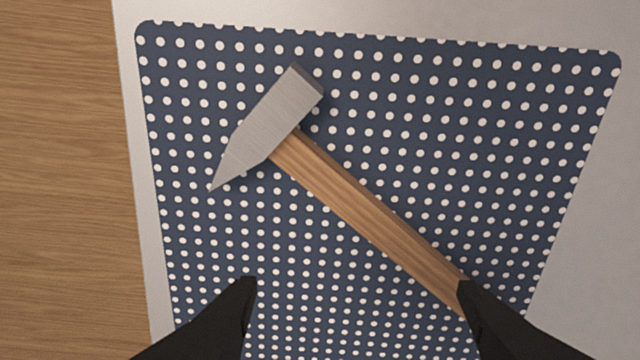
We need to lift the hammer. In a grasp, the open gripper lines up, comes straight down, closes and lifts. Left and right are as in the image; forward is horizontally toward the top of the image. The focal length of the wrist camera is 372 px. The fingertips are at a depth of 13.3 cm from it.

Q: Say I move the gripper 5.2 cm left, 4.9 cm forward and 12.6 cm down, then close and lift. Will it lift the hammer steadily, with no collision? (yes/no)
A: no

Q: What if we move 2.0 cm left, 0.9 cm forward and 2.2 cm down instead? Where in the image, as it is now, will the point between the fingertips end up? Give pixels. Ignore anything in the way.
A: (303, 229)

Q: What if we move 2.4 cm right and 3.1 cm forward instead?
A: (435, 211)
